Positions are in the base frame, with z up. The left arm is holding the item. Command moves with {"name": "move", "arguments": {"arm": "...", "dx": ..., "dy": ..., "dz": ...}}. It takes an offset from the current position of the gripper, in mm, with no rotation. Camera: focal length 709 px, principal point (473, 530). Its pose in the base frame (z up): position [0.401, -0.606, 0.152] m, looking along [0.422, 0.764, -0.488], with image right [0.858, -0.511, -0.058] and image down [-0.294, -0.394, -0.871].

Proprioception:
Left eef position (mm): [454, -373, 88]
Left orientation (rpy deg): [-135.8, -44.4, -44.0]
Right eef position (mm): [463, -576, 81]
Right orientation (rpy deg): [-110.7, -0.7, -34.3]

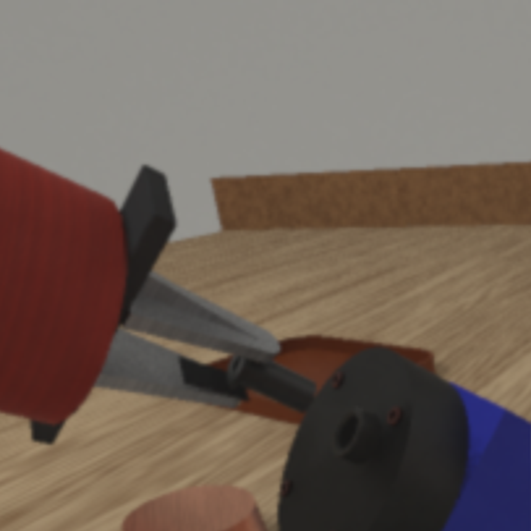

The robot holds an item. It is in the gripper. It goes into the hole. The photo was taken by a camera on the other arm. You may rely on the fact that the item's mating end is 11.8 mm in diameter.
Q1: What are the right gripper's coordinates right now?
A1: [463, -576, 81]
